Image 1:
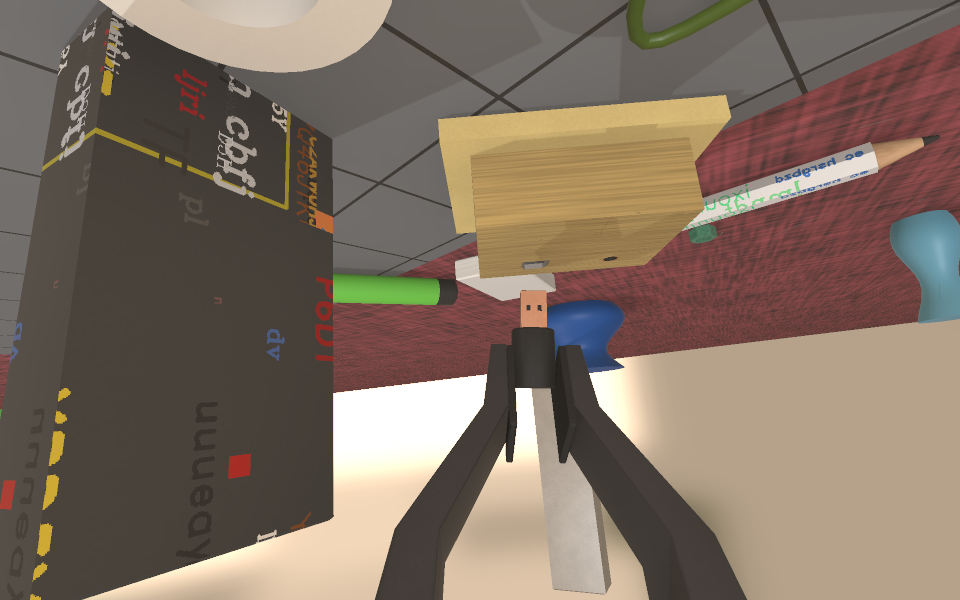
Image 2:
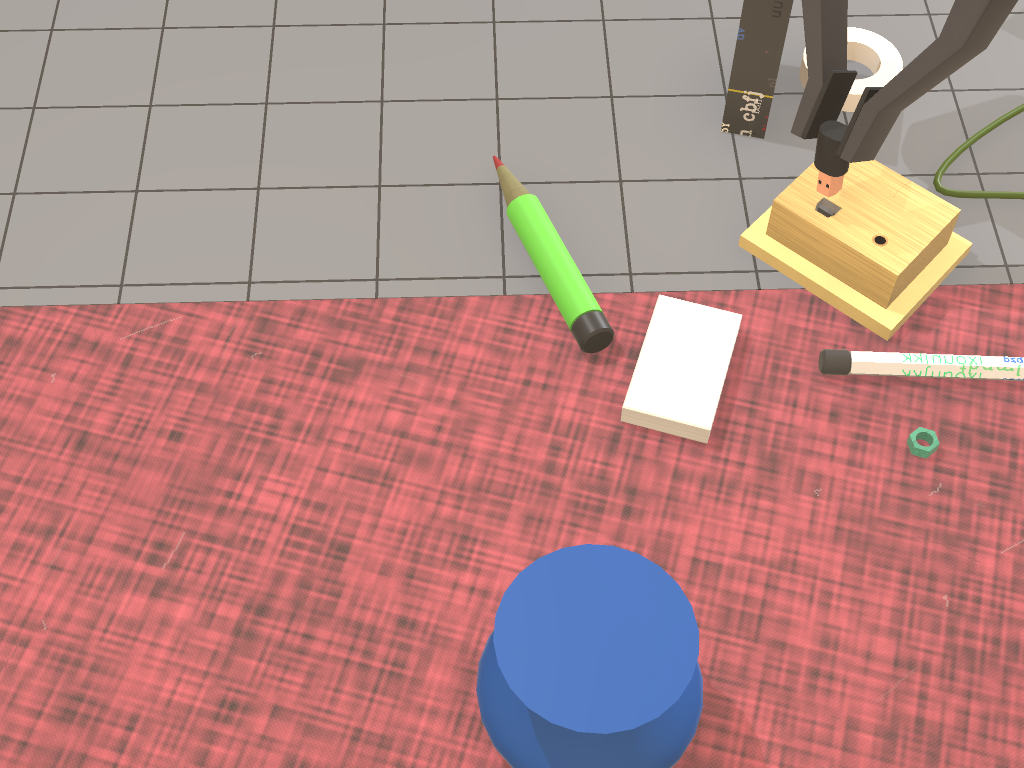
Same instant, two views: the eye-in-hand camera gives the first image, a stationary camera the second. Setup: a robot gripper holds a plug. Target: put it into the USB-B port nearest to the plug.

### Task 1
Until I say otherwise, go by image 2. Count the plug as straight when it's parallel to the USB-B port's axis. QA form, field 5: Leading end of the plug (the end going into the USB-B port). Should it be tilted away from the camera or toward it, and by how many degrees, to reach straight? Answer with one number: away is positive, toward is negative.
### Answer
2°

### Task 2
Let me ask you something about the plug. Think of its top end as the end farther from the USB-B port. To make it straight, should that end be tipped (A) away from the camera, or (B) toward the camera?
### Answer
B

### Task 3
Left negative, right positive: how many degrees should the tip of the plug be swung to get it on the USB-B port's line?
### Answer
-5°

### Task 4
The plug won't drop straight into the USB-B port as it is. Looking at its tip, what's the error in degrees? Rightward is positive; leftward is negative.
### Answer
+5°

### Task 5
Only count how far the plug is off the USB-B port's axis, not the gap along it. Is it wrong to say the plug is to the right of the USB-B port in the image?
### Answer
Yes
